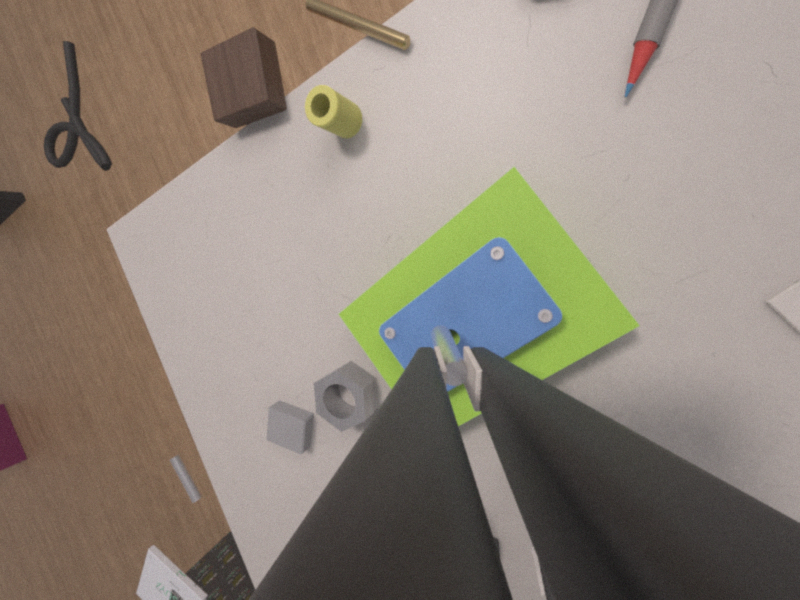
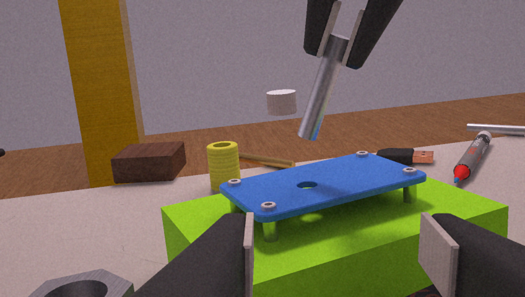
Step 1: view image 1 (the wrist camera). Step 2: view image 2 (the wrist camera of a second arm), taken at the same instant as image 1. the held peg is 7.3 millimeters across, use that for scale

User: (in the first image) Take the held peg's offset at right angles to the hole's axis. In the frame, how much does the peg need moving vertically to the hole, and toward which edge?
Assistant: 6.0 mm, toward the bottom edge
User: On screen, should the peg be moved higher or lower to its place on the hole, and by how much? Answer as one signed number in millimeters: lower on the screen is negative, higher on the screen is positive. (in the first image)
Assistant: -6.0 mm
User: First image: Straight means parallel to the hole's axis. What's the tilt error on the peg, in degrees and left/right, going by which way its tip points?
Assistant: 22° left
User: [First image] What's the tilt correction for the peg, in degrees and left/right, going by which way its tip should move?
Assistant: 22° right
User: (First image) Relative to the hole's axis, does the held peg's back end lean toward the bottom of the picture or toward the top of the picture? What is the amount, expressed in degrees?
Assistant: 1 degree down
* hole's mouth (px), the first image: (451, 338)
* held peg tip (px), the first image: (440, 334)
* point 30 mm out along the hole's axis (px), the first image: (430, 360)
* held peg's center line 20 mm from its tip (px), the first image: (447, 352)
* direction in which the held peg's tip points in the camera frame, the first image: [0.00, -0.20, 0.98]
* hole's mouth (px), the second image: (307, 184)
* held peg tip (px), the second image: (306, 136)
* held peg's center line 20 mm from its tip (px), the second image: (323, 85)
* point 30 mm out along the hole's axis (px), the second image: (301, 103)
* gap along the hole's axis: 16.6 mm
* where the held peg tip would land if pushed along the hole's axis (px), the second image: (309, 179)
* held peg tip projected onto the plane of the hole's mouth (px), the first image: (451, 324)
